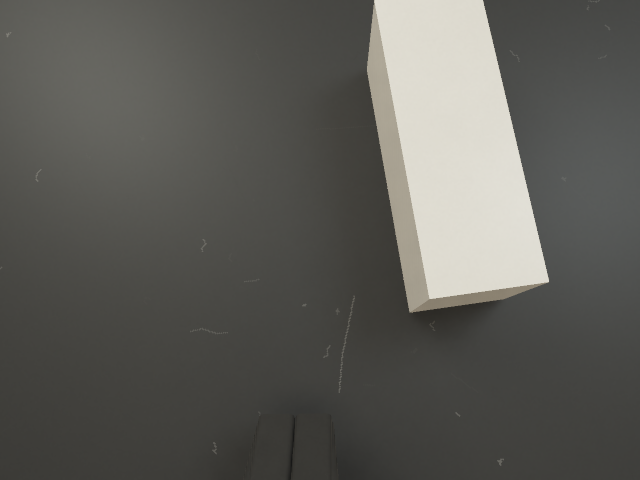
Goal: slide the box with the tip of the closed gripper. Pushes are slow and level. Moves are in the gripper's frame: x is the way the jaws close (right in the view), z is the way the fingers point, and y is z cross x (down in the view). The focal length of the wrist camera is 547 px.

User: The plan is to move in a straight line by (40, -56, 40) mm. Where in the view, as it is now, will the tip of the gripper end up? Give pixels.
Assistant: (444, 161)

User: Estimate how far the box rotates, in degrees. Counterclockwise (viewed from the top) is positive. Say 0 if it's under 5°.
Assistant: 28

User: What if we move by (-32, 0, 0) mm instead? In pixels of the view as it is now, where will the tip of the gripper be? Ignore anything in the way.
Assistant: (164, 434)
